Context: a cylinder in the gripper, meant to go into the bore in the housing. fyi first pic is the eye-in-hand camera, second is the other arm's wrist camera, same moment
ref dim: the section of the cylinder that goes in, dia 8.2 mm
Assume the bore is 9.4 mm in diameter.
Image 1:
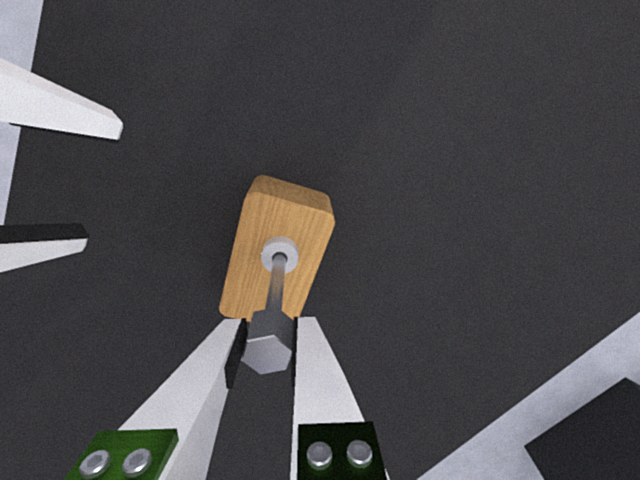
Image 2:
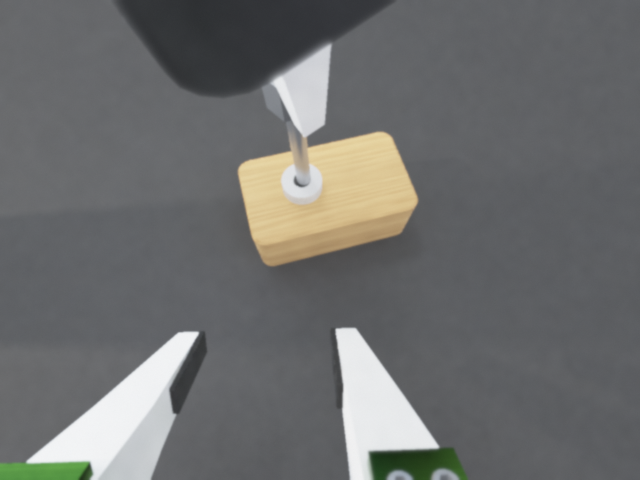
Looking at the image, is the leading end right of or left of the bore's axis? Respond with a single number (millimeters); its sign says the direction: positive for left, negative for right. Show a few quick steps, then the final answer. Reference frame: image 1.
Leading end at (279,260), bore at (279,258)
Gap along the axis ≈ 0.3 mm
Pushed straight in, it lands at (279,260)
Its miss has a component of 0.2 px right
Scale that way ≈ 1.62 px/mm
Offset = 0.2 / 1.62 = 0.1 mm
Answer: -0.1

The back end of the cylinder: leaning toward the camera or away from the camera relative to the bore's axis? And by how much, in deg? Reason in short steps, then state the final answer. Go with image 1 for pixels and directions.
If it were straight, the cylinder would be seen about 31° from end-on
It's seen about 28° from end-on
Its back end leans 31 - 28 = 3° toward the camera, so its leading end points away from the camera
Answer: 3° toward

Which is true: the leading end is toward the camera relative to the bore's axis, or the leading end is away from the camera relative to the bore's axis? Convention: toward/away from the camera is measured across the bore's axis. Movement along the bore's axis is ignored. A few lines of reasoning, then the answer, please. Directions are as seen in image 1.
Image 1: leading end at (279,260), bore at (279,258)
Image 2: leading end at (303,178), bore at (301,179)
Let g be the gap along the axis, d the offset away from image 1's camera, and s the offset to the right in image 1
s ≈ 0.2 mm
In image 1 it looks 1.4 mm out along the axis: 0.51 g + 0.86 d = 1.4
In image 2 it looks 1.3 mm across the axis (right is positive): 0.94 d - 0.33 s = 1.3
Solving: g = 0.3 mm, d = 1.5 mm
Answer: Away
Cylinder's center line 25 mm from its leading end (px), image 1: (276,282)
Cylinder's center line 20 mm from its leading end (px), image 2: (300,158)
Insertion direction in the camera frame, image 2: [0.00, 0.38, 0.92]
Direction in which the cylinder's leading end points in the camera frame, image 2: [0.04, 0.36, 0.93]
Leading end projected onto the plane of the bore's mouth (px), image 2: (303,178)

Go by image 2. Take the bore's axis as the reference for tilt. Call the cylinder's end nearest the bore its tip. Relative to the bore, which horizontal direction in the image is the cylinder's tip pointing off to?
Right

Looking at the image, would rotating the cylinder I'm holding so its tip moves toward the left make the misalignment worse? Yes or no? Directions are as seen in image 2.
No
